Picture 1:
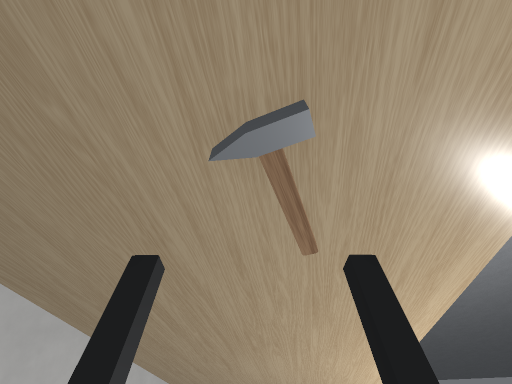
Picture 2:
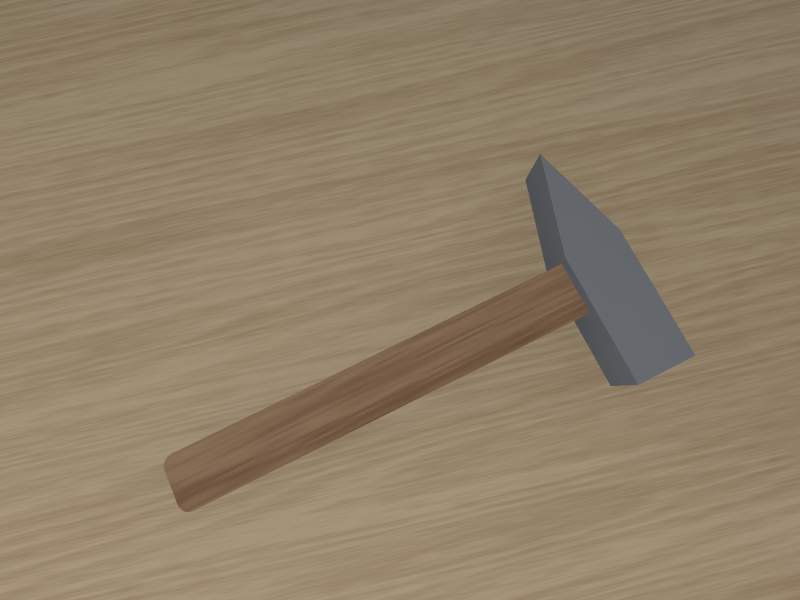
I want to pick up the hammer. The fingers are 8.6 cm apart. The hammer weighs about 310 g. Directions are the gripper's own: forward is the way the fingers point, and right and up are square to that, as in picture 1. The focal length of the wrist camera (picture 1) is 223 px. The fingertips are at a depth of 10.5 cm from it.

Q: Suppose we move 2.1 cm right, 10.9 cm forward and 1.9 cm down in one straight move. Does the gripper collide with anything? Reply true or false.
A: false

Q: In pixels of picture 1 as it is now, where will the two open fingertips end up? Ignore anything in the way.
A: (229, 168) and (324, 168)
